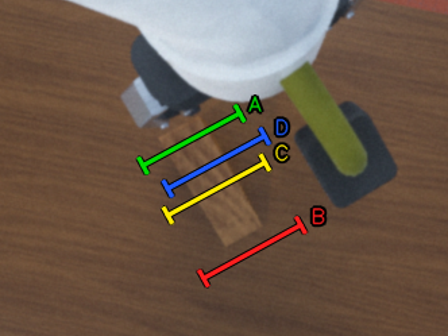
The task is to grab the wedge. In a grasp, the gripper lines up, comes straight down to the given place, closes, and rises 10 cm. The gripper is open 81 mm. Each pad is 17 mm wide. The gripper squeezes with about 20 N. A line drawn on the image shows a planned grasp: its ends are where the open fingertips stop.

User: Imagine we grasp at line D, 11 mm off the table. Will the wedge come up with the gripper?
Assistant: Yes.
